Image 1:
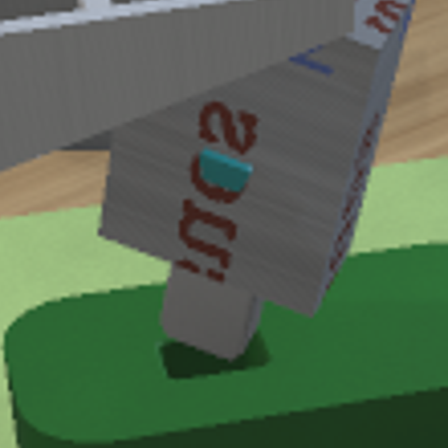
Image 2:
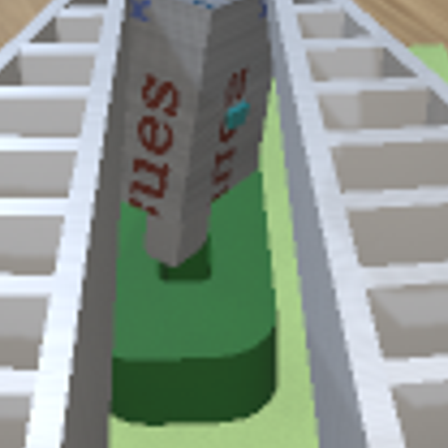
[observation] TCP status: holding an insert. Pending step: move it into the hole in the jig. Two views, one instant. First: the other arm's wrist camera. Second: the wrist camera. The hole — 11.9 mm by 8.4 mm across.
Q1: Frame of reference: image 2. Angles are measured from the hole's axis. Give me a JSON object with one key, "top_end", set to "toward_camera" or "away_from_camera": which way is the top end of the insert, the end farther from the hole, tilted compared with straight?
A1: {"top_end": "away_from_camera"}

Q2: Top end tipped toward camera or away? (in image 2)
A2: away

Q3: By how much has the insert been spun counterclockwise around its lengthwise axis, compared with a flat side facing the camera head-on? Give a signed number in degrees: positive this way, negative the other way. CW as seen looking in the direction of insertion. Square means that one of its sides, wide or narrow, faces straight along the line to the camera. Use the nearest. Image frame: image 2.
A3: -28

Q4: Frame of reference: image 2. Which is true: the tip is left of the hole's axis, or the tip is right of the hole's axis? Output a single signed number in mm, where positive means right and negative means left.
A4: -2

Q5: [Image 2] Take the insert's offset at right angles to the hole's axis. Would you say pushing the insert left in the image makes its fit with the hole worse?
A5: Yes

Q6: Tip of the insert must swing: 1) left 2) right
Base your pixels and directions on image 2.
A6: 2

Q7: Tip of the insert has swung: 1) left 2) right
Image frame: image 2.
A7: 1

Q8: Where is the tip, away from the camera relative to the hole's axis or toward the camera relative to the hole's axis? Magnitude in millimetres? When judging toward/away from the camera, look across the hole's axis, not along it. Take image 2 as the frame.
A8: 0 mm

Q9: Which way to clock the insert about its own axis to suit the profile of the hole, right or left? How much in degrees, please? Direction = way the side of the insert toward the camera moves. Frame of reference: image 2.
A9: Right, 32°

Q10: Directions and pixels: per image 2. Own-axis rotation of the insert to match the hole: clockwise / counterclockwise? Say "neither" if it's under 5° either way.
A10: Counterclockwise
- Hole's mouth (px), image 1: x=212, y=352
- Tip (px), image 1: x=207, y=334
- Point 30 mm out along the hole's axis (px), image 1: x=194, y=121
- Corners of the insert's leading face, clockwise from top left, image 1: x=181, y=307, x=249, y=333, x=232, y=361, x=164, y=335
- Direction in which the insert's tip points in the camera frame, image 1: [-0.23, 0.65, 0.72]
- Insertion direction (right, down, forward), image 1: [0.00, 0.76, 0.65]
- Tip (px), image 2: x=174, y=251
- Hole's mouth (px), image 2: x=185, y=256
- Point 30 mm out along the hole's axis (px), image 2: x=172, y=117
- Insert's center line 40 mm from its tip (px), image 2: x=205, y=37
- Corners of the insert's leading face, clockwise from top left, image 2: x=146, y=255, x=173, y=235, x=201, y=247, x=175, y=267
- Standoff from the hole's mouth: 1 mm
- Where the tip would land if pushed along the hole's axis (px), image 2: x=174, y=257
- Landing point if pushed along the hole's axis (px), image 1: x=207, y=344

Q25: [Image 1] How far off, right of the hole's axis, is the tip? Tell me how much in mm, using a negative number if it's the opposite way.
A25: 0
